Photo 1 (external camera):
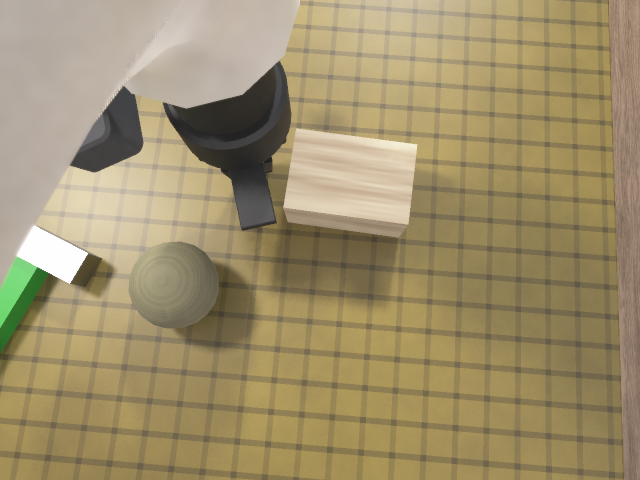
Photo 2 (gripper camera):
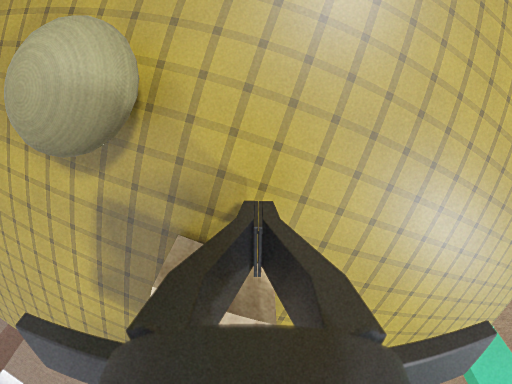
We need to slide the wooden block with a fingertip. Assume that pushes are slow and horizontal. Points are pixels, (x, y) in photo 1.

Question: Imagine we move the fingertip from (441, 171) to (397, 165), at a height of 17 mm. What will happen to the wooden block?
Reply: It slides, and turns counterclockwise by about 15° (seen from above).
